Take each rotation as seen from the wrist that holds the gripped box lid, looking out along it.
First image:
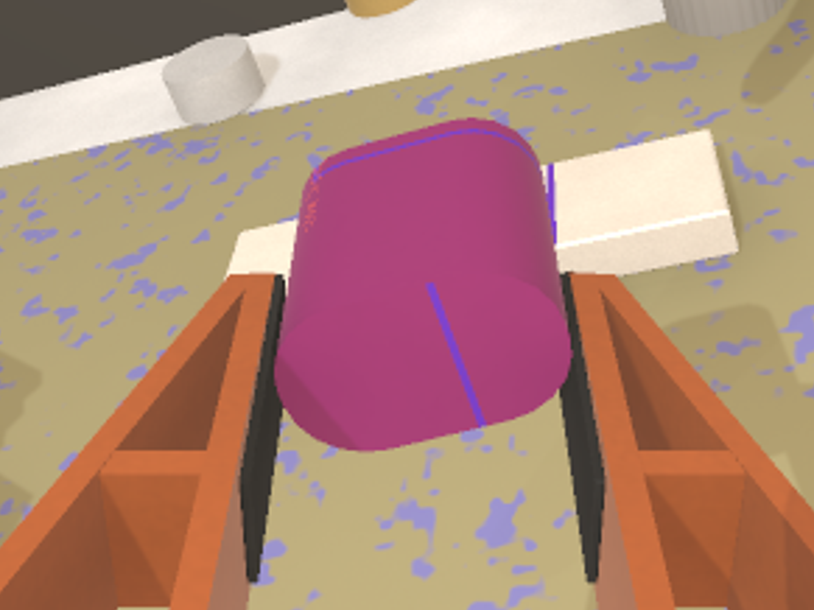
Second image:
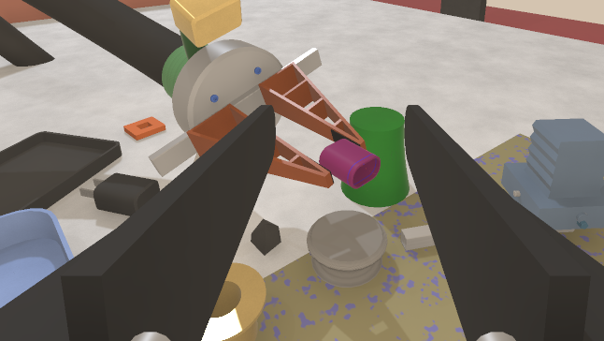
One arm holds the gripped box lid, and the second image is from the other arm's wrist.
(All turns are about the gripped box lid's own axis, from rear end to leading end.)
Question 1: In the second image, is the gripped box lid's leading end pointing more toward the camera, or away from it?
Toward
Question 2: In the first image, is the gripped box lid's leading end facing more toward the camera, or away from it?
Away
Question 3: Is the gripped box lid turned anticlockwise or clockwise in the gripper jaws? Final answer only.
Anticlockwise
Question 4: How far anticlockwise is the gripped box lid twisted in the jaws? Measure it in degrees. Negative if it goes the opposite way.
17
